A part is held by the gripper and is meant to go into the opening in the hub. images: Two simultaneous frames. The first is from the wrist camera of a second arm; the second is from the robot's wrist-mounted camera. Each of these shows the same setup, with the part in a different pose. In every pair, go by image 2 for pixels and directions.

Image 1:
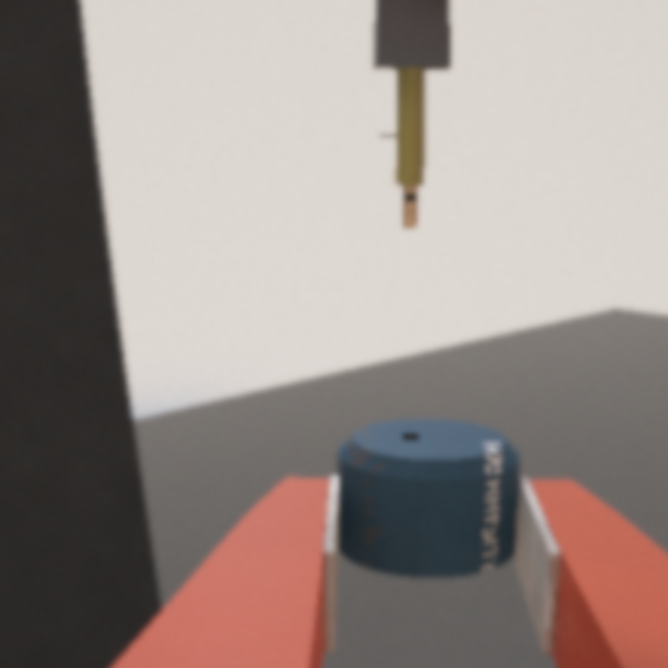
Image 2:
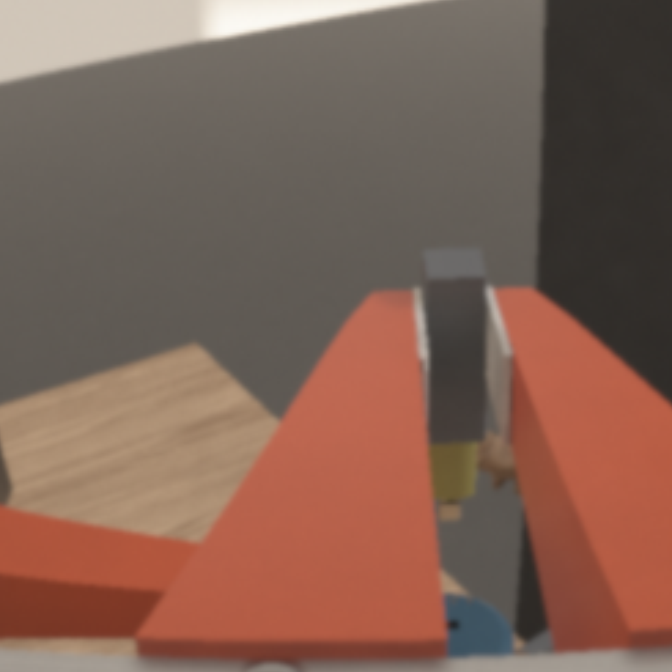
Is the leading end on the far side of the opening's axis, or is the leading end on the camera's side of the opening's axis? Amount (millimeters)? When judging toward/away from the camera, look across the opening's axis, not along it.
Far side, 0.7 mm

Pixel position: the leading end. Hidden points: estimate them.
(449, 516)

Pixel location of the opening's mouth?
(449, 625)

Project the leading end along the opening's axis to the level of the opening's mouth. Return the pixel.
(445, 622)

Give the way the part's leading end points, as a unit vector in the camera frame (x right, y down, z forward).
[0.04, 0.86, 0.51]

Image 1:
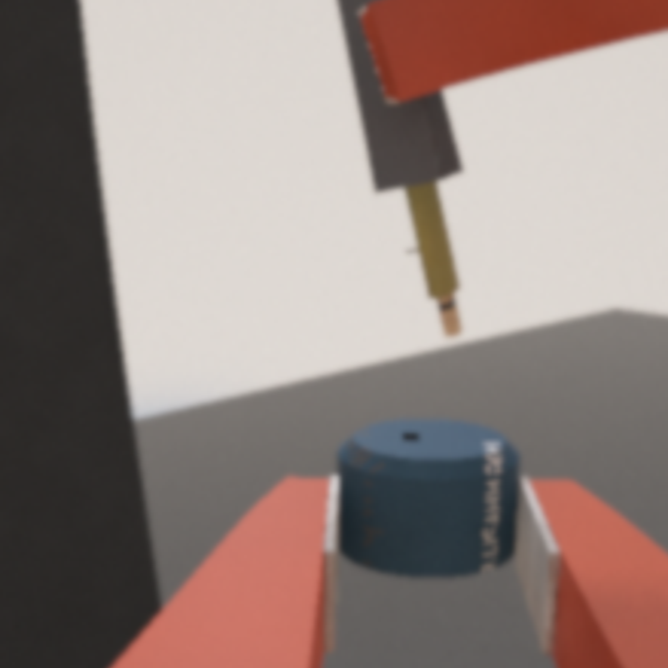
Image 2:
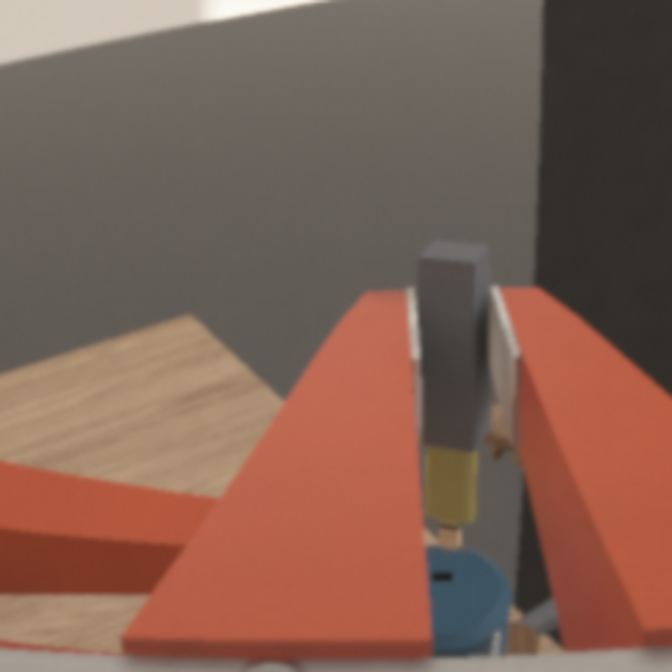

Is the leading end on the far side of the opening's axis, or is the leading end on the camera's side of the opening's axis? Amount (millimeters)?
Camera's side, 5.6 mm

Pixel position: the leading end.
(449, 545)

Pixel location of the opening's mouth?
(442, 576)

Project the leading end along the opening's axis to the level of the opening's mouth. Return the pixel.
(447, 600)

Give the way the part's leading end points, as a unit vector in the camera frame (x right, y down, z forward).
[0.02, 0.95, 0.31]

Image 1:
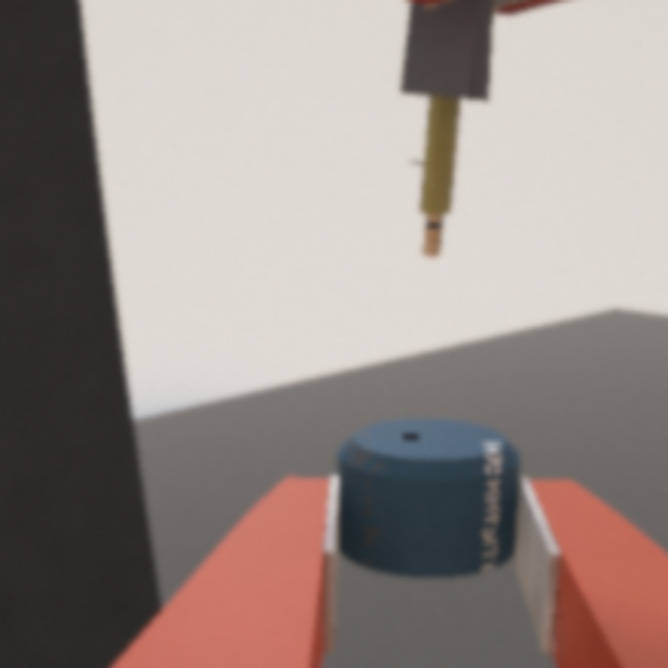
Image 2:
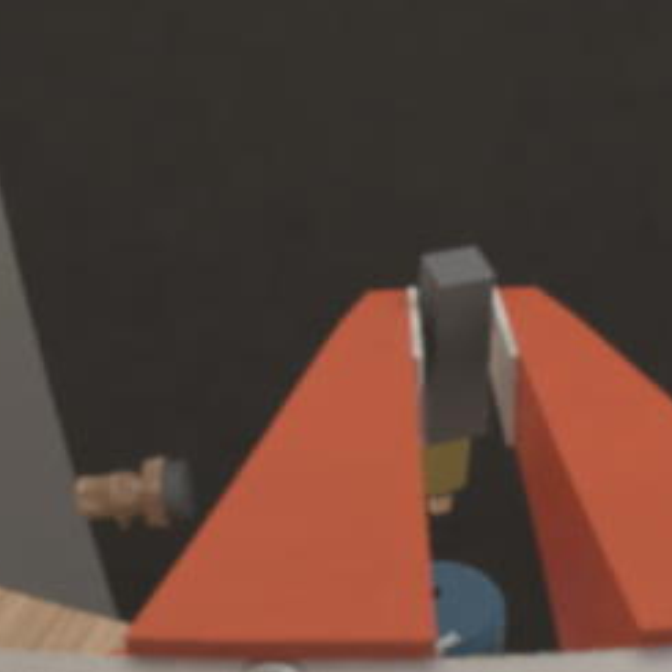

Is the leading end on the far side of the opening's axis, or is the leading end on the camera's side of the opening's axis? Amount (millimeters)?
Camera's side, 2.0 mm

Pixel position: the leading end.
(439, 508)

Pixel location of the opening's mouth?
(431, 594)

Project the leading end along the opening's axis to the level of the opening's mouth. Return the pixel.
(437, 602)

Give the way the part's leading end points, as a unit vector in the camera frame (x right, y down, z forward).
[0.00, 0.83, 0.56]

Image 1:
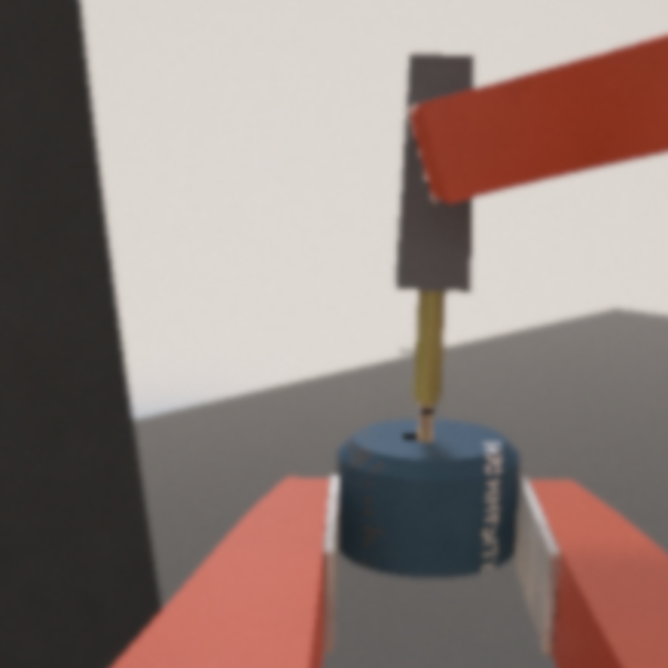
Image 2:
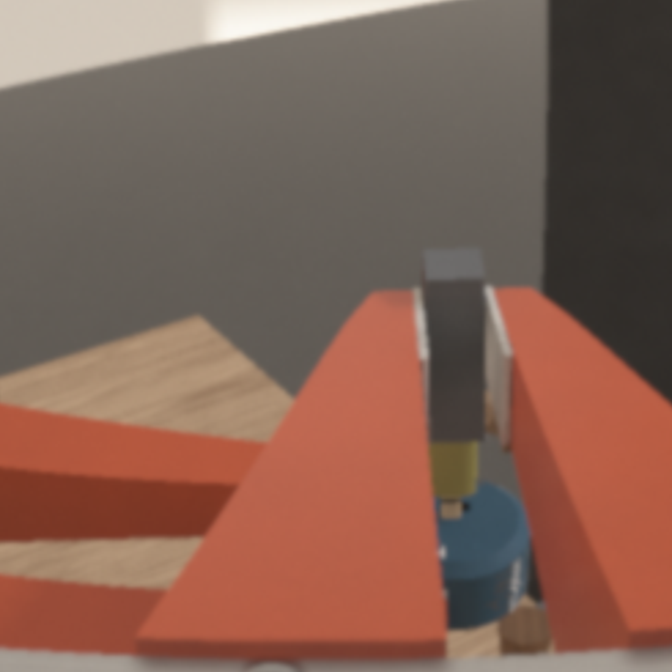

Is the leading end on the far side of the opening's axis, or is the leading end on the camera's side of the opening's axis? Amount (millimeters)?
Camera's side, 2.0 mm

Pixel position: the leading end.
(450, 514)

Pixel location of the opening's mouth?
(459, 507)

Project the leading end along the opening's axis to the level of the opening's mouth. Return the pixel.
(450, 515)

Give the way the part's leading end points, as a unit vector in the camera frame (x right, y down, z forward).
[0.05, 0.85, 0.52]

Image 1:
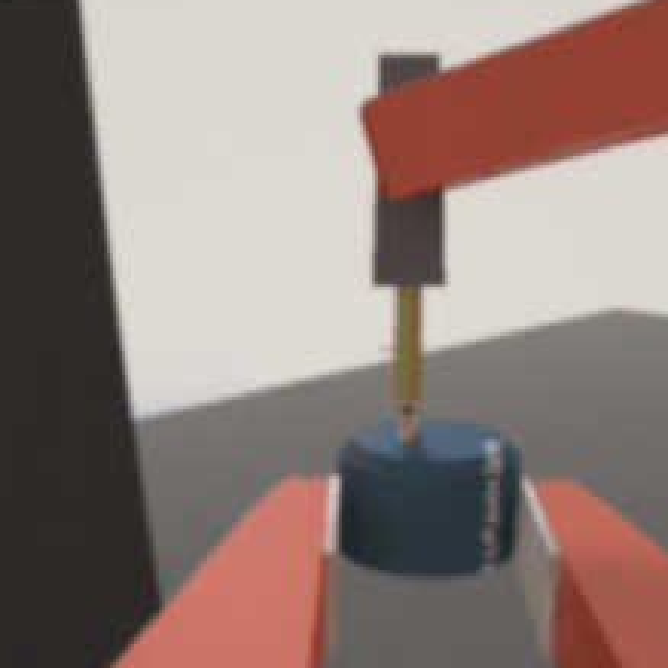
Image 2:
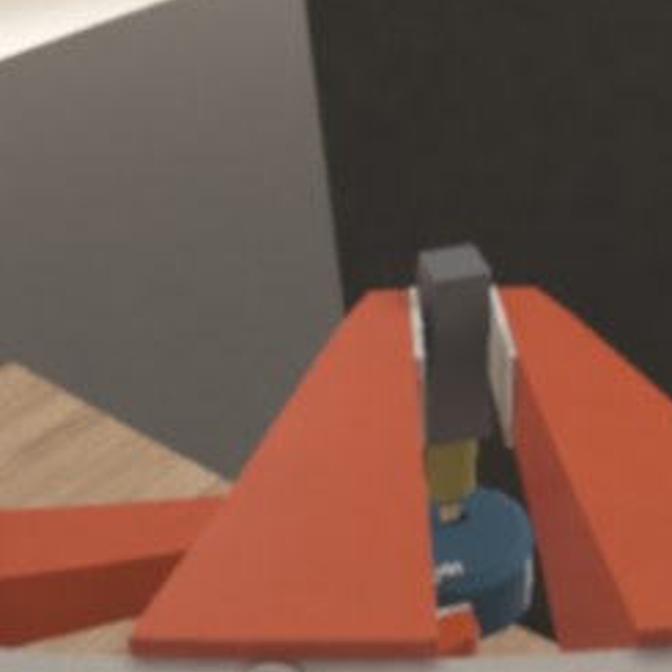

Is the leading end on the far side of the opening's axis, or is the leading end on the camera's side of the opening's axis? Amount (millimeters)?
Far side, 0.2 mm

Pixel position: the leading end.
(449, 516)

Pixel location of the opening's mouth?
(456, 518)

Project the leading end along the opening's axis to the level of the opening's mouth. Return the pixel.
(449, 517)

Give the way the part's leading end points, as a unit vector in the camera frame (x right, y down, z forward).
[0.04, 0.86, 0.51]
